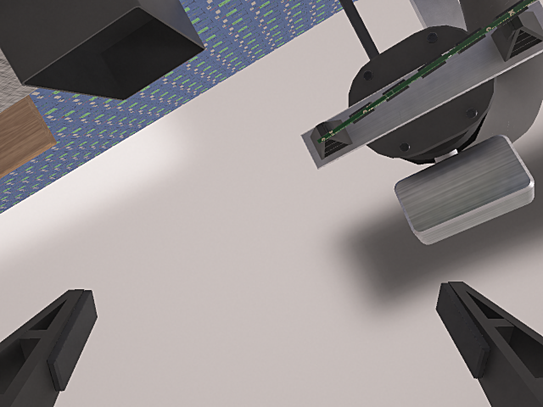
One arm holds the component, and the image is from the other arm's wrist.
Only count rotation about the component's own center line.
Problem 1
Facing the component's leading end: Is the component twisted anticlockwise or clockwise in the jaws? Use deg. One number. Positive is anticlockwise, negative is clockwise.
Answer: 4.7
